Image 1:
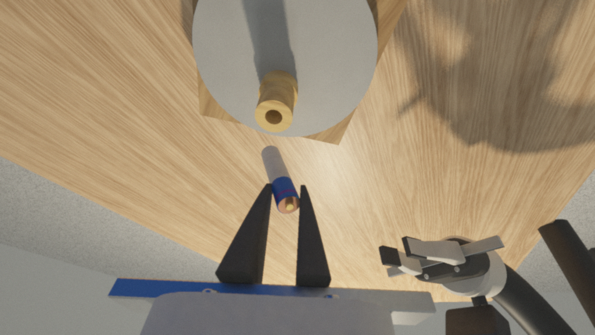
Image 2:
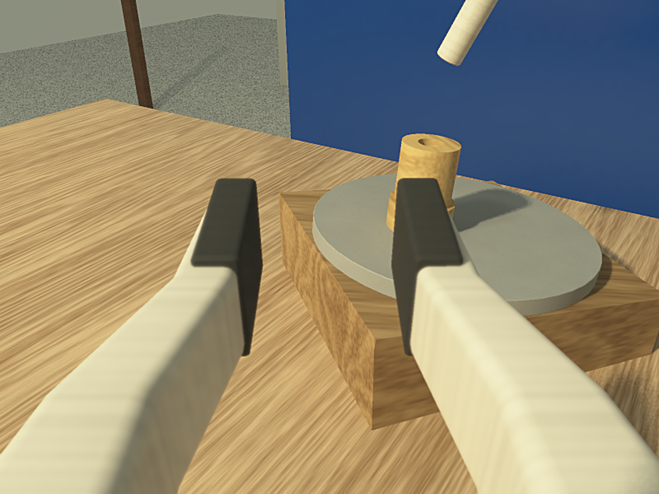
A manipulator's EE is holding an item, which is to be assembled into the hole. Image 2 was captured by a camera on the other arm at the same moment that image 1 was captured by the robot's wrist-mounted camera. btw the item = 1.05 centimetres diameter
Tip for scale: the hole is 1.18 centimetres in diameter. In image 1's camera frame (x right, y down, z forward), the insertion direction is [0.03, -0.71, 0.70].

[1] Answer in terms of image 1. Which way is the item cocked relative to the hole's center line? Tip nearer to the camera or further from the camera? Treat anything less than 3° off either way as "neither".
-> further
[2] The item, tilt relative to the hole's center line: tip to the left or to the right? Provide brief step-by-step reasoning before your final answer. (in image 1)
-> Tip at (270, 153)
30 mm back along its center line: (281, 185)
If it were straight, that would be at (262, 195)
The difference has a component of 16.9 px to the right
At about 2.12 px/mm, that's 16.9 / 2.12 = 8.0 mm
Its back end leans asin(8.0 / 30) = 15° that way, so its tip points to the left
Final answer: left
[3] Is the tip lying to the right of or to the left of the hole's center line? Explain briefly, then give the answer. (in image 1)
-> Tip at (270, 153), hole at (273, 117)
Gap along the axis ≈ 35.3 mm
Pushed straight in, it lands at (276, 117)
Its miss has a component of 3.2 px to the right
Scale that way ≈ 1.51 px/mm
Offset = 3.2 / 1.51 = 2.1 mm
Final answer: right
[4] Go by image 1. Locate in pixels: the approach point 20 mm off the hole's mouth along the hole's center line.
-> (269, 135)
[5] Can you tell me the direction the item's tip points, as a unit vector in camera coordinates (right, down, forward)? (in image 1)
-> [-0.29, -0.54, 0.79]
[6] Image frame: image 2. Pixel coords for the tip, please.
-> (448, 58)
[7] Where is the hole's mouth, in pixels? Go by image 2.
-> (431, 142)
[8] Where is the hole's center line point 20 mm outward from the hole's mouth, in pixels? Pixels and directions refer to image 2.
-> (439, 96)
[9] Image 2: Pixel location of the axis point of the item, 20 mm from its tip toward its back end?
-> (475, 11)
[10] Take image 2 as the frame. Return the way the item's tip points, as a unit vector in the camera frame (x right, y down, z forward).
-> [-0.40, 0.72, 0.56]
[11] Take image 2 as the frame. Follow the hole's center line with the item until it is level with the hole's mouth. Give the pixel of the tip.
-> (434, 144)
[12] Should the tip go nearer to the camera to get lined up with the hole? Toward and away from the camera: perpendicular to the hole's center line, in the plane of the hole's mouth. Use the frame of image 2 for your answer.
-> no
